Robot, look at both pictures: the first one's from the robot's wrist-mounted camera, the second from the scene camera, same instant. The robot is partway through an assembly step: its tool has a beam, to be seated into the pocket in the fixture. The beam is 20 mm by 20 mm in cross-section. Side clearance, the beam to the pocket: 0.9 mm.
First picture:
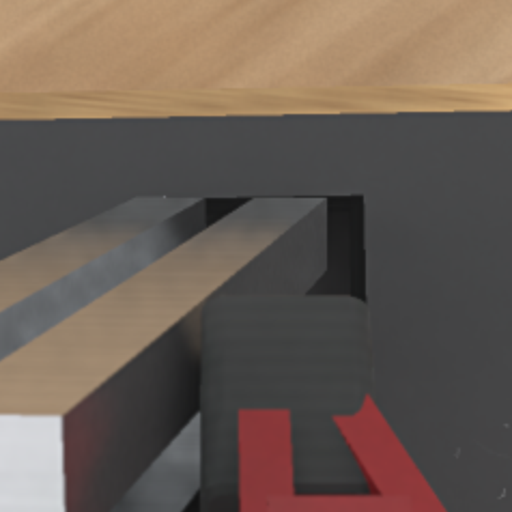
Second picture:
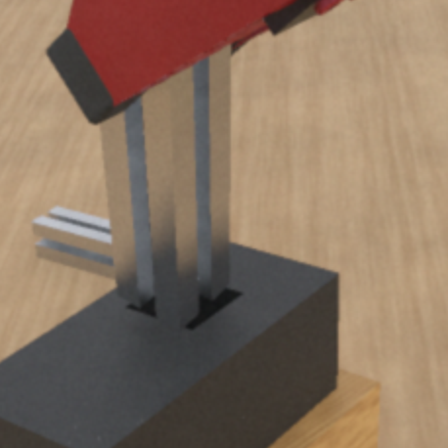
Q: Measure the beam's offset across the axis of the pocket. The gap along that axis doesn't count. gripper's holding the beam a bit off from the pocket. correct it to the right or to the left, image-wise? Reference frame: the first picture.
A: to the right
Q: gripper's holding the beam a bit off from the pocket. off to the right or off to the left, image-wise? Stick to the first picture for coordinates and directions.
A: to the left
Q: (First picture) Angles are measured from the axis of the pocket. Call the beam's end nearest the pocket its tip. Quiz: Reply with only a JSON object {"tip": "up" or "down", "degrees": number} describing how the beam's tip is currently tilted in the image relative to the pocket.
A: {"tip": "up", "degrees": 12}
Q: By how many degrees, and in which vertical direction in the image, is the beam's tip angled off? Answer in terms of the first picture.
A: 12° up
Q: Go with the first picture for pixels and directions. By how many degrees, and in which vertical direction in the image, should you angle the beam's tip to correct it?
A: 12° down
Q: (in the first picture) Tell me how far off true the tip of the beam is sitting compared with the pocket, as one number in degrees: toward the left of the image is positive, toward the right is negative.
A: -12°
